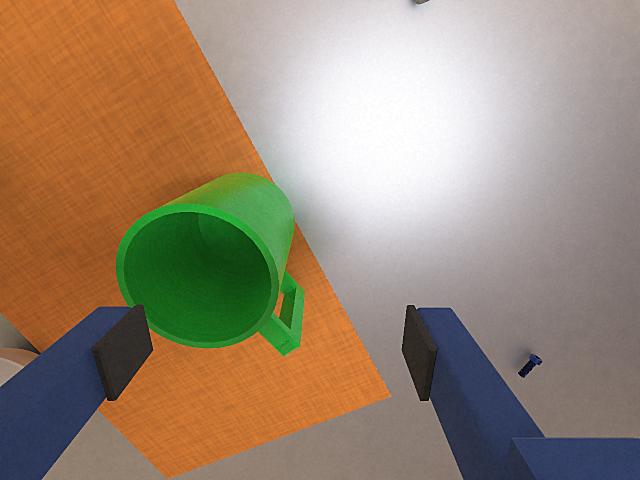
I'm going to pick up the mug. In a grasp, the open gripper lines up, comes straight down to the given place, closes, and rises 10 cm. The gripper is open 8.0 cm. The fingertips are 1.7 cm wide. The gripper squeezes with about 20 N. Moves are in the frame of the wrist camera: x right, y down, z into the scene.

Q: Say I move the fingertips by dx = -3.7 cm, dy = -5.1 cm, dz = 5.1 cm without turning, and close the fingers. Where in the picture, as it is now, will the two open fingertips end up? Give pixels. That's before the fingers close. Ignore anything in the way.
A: [130, 191] and [297, 192]

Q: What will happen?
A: It slips out as the fingers close.

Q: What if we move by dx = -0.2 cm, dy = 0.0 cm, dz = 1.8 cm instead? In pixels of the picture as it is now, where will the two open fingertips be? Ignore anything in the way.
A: [170, 313] and [384, 314]

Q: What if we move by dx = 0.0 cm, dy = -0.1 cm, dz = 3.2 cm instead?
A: [191, 302] and [383, 302]

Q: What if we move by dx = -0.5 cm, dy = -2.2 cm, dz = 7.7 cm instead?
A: [216, 250] and [357, 250]

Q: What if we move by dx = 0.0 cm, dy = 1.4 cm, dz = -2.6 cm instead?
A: [86, 420] and [434, 421]

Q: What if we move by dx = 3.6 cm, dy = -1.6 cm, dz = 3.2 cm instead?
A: [278, 267] and [469, 268]

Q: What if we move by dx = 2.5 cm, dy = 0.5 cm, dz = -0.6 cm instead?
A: [222, 350] and [492, 351]

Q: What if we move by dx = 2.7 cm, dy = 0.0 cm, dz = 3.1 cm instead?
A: [256, 306] and [449, 306]

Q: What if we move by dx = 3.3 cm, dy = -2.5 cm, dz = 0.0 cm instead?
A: [254, 248] and [508, 248]
